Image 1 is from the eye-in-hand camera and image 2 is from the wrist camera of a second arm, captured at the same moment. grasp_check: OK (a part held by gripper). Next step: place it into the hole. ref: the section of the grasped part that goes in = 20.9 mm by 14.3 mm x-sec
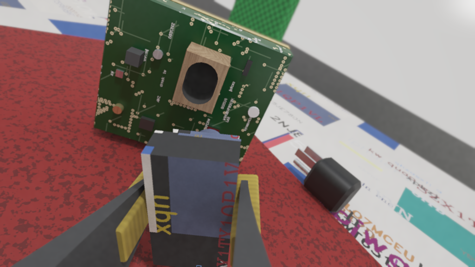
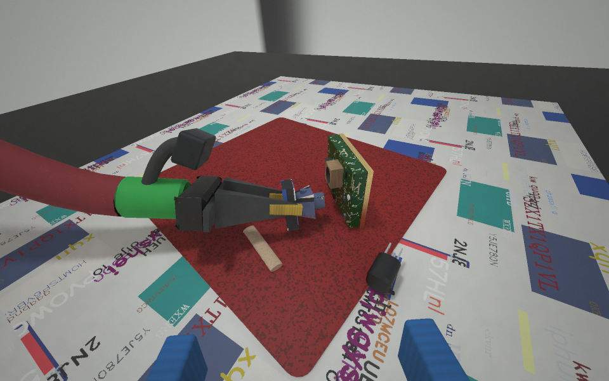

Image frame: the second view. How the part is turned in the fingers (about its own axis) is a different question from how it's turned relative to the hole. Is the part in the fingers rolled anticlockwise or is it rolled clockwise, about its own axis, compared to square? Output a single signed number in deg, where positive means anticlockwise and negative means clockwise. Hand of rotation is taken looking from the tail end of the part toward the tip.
-5
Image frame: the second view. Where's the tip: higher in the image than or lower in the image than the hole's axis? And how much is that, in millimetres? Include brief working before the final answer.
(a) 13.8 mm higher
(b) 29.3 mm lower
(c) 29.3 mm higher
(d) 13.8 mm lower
Tip at (323, 199), hole at (327, 175)
Gap along the axis ≈ 9.5 mm
Pushed straight in, it lands at (330, 198)
Its miss has a component of 23.7 px toward the bottom of the picture
Scale that way ≈ 0.81 px/mm
Offset = 23.7 / 0.81 = 29.3 mm
=> b
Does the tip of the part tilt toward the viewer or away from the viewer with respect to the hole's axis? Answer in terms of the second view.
Toward
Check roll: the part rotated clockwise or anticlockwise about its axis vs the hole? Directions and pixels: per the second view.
Anticlockwise
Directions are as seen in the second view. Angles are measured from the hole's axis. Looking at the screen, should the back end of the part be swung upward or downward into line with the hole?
downward
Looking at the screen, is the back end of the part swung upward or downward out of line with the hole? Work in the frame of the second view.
upward
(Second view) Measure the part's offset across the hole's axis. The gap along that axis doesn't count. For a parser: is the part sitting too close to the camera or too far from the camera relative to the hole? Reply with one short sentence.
It is too far from the camera.
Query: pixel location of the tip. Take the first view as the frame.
(209, 145)
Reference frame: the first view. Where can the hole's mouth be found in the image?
(199, 84)
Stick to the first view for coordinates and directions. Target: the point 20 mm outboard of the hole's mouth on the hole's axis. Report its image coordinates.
(193, 101)
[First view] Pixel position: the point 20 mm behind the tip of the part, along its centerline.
(203, 169)
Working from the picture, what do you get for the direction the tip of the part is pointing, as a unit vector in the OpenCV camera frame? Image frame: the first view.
[0.05, -0.51, 0.86]
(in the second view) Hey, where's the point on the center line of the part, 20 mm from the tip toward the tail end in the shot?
(307, 202)
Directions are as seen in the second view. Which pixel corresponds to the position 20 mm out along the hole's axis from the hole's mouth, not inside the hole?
(312, 177)
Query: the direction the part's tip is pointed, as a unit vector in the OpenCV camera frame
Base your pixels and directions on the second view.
[0.99, -0.14, 0.09]
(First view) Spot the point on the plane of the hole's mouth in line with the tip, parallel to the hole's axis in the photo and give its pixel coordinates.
(211, 135)
